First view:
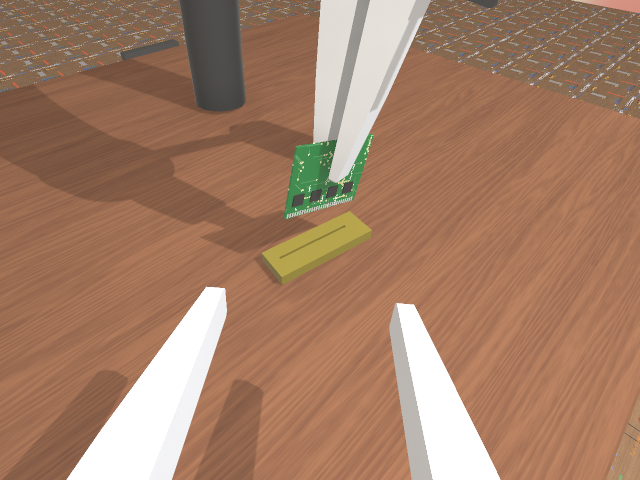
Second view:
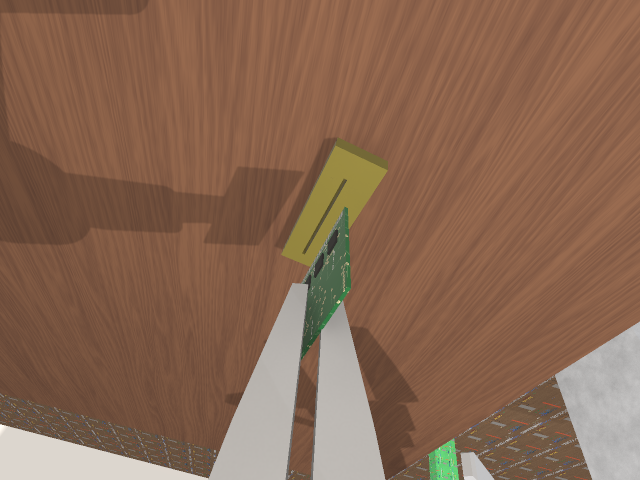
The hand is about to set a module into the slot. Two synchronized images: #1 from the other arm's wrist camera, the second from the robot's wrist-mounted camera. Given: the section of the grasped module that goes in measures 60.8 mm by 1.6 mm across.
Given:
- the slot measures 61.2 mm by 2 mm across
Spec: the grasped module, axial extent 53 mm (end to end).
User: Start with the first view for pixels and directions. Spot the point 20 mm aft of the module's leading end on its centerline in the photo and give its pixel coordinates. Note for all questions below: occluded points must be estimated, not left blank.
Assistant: (326, 185)
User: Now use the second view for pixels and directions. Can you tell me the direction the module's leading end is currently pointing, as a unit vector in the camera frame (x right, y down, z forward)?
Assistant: [0.05, -0.56, 0.83]
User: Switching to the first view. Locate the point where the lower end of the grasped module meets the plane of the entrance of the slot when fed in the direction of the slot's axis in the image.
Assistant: (319, 240)
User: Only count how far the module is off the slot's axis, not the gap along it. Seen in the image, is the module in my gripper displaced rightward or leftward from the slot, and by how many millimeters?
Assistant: Rightward, 4.1 mm
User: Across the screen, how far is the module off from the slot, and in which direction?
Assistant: 4.1 mm to the right
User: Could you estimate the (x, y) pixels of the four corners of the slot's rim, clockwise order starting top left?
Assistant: (279, 256), (343, 225), (345, 226), (281, 258)
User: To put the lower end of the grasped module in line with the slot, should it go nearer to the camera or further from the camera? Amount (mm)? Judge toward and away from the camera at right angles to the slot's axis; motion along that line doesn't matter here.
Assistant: 1.0 mm nearer
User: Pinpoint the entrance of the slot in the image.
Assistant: (314, 241)
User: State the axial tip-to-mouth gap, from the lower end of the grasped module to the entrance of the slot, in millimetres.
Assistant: 31.7
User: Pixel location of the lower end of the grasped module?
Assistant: (320, 208)
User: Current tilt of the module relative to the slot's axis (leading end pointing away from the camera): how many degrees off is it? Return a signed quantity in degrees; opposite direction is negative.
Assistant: -4
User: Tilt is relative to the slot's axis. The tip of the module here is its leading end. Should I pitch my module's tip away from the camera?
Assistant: Yes.
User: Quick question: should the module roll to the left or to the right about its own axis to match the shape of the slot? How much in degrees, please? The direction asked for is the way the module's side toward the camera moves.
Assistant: 1° right
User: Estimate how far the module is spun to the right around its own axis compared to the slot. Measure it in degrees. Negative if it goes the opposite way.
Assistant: -1
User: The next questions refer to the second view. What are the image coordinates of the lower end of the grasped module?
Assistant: (318, 256)
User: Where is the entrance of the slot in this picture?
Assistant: (322, 220)
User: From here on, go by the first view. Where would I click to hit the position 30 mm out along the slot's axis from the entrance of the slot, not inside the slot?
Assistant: (314, 211)
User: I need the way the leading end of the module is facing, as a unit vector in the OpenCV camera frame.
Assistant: [-0.18, 0.72, 0.66]
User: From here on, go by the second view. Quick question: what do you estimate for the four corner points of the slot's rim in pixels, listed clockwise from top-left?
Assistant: (343, 179), (346, 181), (305, 253), (302, 252)
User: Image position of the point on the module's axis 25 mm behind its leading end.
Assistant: (315, 291)
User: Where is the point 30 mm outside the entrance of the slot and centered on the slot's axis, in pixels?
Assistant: (312, 257)
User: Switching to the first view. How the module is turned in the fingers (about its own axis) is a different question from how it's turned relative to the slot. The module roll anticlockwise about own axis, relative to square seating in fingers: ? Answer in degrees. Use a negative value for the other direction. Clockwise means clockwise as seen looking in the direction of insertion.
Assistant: -20
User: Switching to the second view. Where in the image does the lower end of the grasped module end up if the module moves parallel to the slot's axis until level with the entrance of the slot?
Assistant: (327, 217)
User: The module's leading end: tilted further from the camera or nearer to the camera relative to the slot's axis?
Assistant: Further
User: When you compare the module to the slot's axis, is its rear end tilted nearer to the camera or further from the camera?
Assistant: Nearer
